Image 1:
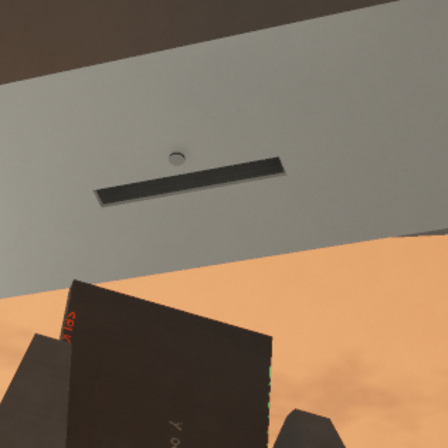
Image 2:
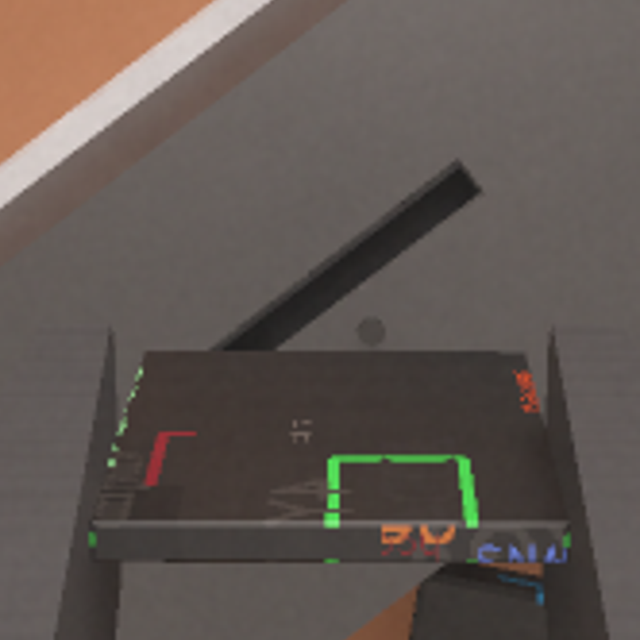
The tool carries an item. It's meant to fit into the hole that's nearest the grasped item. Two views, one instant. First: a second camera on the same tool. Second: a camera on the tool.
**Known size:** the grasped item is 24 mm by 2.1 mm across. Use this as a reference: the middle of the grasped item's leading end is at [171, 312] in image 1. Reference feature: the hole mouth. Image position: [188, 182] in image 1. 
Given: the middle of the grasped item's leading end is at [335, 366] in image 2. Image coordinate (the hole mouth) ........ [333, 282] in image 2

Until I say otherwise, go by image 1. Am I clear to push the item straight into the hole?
Not yet. Roll the item 38 degrees anticlockwise, as seen from its rear end. Then slide it straight in.
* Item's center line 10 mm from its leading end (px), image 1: [163, 384]
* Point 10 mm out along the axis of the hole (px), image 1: [181, 240]
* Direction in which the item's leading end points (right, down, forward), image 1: [0.10, -0.64, 0.76]
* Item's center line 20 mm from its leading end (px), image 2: [332, 467]
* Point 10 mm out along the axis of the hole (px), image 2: [333, 318]
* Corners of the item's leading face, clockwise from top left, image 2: [145, 349], [524, 351], [524, 384], [145, 382]
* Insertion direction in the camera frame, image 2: [0.00, -0.03, 1.00]
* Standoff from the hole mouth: 21 mm
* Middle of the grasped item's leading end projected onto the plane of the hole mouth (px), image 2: [334, 283]
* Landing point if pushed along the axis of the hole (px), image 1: [188, 182]
